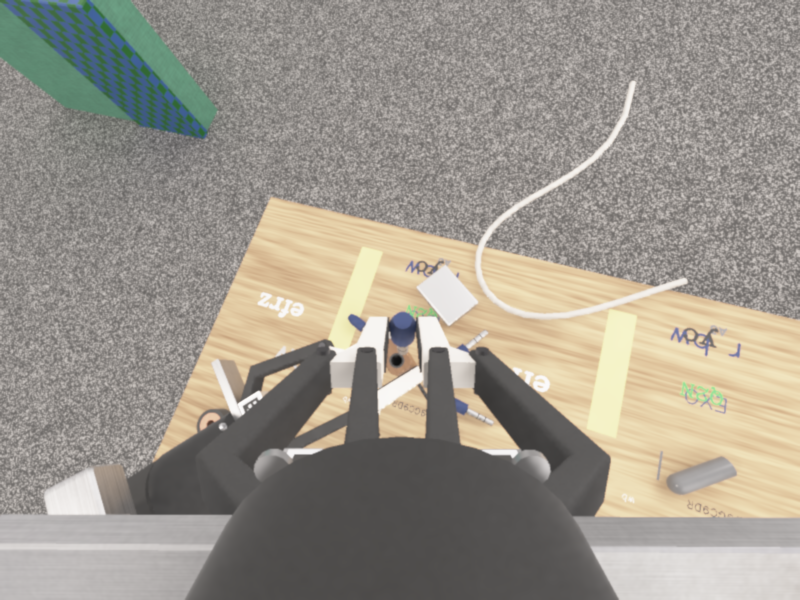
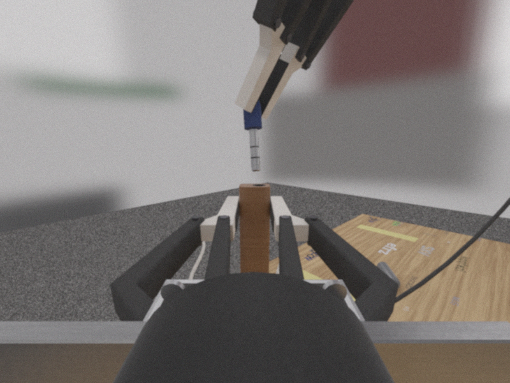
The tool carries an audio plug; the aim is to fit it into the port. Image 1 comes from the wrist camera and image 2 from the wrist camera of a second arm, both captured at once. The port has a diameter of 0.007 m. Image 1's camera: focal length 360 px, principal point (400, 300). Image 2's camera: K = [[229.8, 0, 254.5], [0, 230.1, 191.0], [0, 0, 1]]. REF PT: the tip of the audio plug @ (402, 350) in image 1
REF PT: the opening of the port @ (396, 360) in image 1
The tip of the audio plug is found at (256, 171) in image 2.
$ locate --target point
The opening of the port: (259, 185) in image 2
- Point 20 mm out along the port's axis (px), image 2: (259, 155)
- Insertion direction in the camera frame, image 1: [0.12, 0.25, 0.96]
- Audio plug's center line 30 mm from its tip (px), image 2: (253, 128)
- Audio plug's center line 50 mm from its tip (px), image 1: (402, 321)
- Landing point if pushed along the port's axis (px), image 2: (256, 183)
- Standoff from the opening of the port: 9 mm

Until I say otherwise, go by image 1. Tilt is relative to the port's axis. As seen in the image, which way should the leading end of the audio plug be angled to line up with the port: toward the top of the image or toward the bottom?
top

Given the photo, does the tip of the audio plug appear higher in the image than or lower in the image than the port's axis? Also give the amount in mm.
Higher, 5 mm

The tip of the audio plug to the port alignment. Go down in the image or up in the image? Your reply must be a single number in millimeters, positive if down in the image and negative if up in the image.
5

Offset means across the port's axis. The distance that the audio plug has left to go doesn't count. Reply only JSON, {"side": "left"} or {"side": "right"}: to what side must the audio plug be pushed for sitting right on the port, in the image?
{"side": "left"}

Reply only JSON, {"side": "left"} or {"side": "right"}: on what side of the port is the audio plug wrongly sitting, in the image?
{"side": "right"}
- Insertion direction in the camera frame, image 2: [0.00, 0.98, 0.20]
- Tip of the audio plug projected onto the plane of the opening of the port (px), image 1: (404, 351)
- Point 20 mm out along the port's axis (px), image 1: (392, 357)

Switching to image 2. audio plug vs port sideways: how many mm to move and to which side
2 mm, right
